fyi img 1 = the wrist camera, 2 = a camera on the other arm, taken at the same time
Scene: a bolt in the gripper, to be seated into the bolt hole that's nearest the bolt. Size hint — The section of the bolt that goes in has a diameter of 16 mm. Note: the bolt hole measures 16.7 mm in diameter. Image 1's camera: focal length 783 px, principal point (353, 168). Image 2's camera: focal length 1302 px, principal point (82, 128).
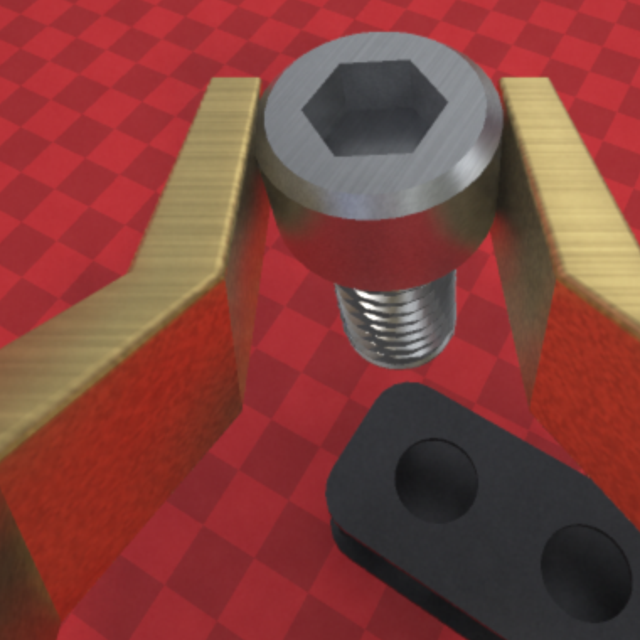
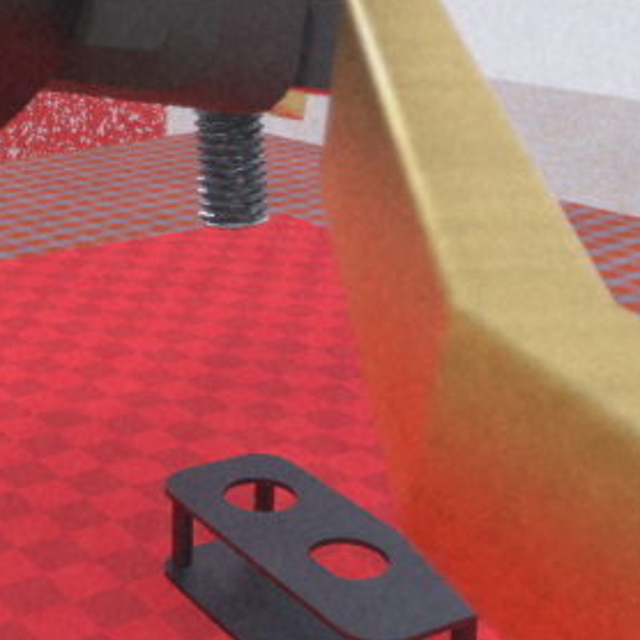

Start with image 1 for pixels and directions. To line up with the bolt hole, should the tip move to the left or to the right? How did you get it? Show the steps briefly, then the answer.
Tip at (399, 320), bolt hole at (436, 479)
Gap along the axis ≈ 62.4 mm
Pushed straight in, it lands at (392, 468)
Its miss has a component of 44.2 px to the left
Scale that way ≈ 5.01 px/mm
Offset = 44.2 / 5.01 = 8.8 mm
=> Right

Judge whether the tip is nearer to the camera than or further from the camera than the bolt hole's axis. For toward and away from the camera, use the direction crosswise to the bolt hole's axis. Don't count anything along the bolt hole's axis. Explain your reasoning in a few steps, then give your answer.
Image 1: tip at (399, 320), bolt hole at (436, 479)
Image 2: tip at (234, 222), bolt hole at (259, 494)
Let g be the gap along the axis, d the offset away from image 1's camera, and s the offset to the right in image 1
s ≈ -8.8 mm
In image 1 it looks 19.3 mm out along the axis: 0.31 g + 0.95 d + 0.08 s = 19.3
In image 2 it looks 58.2 mm out along the axis: 0.89 g + 0.38 d - 0.23 s = 58.2
Solving: g = 62.9 mm, d = 0.5 mm
=> Further
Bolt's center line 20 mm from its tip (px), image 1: (389, 241)
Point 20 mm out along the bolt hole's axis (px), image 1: (442, 443)
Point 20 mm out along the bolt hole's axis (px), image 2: (261, 411)
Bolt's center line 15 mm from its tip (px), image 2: (230, 156)
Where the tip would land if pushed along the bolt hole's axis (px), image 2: (229, 481)
